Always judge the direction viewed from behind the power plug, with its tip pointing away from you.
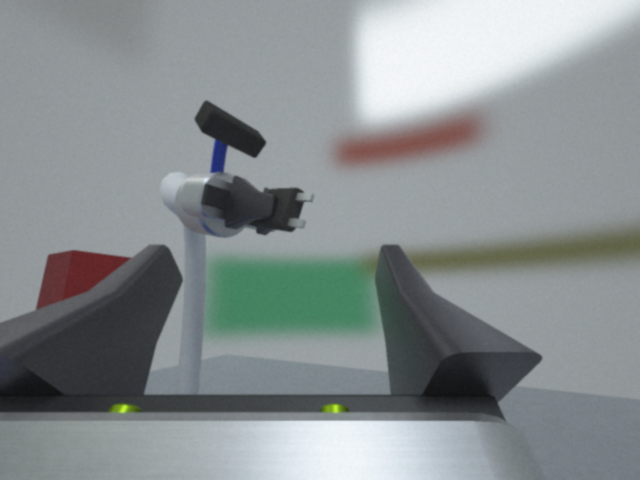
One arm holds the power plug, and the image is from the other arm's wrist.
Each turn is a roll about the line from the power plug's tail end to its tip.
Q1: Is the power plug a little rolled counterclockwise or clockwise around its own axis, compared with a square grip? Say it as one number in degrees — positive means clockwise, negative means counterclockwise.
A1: -8
